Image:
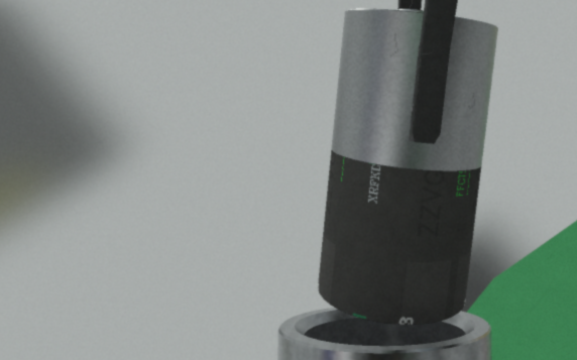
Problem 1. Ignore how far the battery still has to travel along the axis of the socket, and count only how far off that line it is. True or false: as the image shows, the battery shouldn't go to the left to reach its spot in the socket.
False
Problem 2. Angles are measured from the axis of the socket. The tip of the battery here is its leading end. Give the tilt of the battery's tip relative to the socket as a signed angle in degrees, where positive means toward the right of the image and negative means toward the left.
-6°
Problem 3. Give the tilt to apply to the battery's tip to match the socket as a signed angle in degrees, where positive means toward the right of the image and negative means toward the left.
+6°
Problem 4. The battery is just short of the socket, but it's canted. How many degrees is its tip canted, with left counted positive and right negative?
+6°
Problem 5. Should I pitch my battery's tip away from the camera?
No.
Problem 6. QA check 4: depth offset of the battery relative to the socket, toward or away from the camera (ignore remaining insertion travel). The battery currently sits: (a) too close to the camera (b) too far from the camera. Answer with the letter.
b
